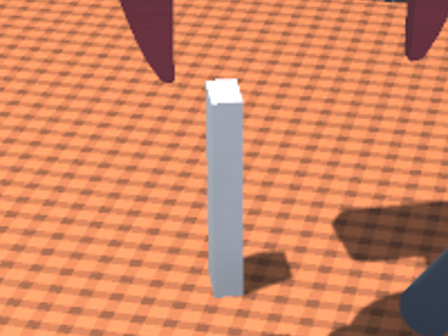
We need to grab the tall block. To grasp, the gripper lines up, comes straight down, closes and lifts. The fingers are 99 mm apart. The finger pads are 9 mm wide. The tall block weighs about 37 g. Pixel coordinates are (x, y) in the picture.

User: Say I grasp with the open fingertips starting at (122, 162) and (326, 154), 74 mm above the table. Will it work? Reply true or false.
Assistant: true
